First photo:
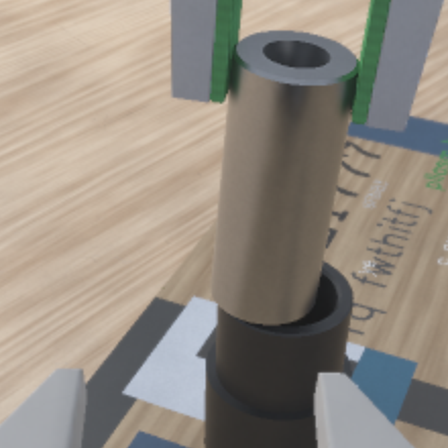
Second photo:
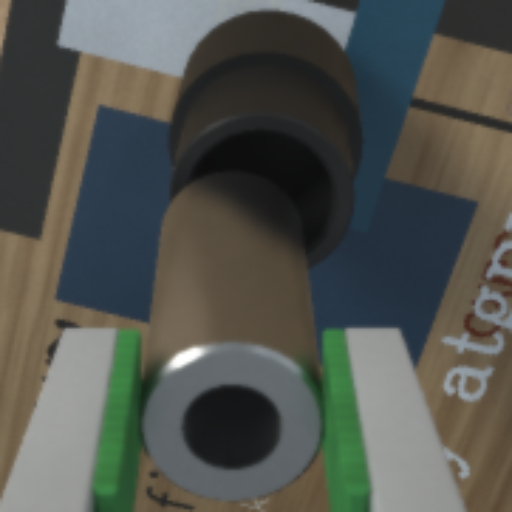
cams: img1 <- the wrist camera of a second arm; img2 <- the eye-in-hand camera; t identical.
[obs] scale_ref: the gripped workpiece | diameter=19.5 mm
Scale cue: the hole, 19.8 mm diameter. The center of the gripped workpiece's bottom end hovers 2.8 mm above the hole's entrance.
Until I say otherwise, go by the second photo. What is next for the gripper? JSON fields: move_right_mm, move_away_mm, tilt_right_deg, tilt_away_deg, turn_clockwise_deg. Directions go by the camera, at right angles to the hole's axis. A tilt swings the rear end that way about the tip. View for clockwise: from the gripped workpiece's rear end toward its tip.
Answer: {"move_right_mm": 3.6, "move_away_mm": -4.7, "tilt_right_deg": -3, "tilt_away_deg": 2, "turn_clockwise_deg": 0}
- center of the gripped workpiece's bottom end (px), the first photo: x=263, y=290
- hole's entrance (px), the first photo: x=285, y=290
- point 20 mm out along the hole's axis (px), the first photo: x=294, y=200
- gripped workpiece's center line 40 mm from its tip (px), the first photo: x=292, y=87
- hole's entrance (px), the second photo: x=261, y=200
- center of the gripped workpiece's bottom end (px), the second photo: x=232, y=236
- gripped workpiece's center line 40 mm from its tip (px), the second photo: x=232, y=398
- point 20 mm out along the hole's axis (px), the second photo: x=256, y=269
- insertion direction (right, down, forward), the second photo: [0.05, -0.40, 0.92]
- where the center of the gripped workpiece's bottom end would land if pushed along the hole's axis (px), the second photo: x=233, y=227
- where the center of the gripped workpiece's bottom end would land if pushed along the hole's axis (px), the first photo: x=262, y=302
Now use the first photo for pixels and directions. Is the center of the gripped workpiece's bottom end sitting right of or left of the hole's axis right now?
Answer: left
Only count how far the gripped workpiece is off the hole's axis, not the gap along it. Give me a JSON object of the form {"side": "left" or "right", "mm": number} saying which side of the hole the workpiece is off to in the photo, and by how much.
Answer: {"side": "left", "mm": 4.2}
